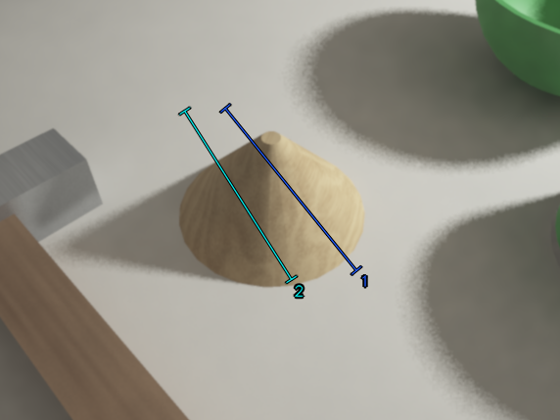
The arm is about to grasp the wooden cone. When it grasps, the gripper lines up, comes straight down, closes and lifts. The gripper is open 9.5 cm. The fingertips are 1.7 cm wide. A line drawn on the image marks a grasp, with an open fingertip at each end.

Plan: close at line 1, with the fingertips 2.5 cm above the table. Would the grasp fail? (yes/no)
yes
